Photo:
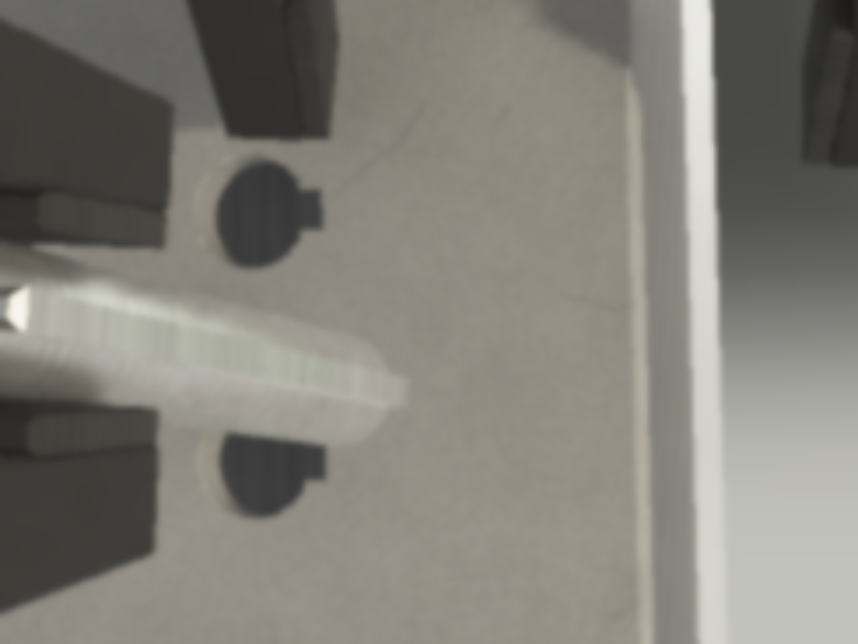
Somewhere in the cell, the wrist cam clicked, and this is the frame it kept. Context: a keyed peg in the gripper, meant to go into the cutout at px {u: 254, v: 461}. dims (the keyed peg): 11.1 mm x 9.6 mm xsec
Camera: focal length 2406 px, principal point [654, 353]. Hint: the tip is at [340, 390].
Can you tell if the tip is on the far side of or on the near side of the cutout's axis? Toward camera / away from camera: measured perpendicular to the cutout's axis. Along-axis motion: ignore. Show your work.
Tip at [340, 390], cutout at [254, 461]
Gap along the axis ≈ 22.7 mm
Pushed straight in, it lands at [409, 396]
Its miss has a component of 151.9 px to the near side
Scale that way ≈ 10.17 px/mm
Offset = 151.9 / 10.17 = 14.9 mm
Answer: Near side

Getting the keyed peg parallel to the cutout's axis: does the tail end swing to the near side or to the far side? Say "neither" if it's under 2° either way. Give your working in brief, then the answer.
Tip at [340, 390]
50 mm back along its center line: [81, 337]
If it were straight, that would be at [117, 370]
The difference has a component of 38.0 px to the far side
At about 14.65 px/mm, that's 38.0 / 14.65 = 2.6 mm
Its tail end leans asin(2.6 / 50) = 3° that way, so its tip points to the near side
Answer: Near side

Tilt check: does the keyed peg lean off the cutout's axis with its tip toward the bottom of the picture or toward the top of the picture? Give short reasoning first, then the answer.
Tip at [340, 390]
50 mm back along its center line: [81, 337]
If it were straight, that would be at [117, 370]
The difference has a component of 32.1 px toward the top of the picture
At about 15.41 px/mm, that's 32.1 / 15.41 = 2.1 mm
Its tail end leans asin(2.1 / 50) = 2° that way, so its tip points toward the bottom of the picture
Answer: Down
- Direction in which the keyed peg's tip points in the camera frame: [0.21, 0.08, 0.97]
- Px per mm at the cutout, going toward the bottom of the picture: 10.5
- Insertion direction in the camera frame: [0.16, 0.04, 0.99]
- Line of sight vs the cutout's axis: 19°
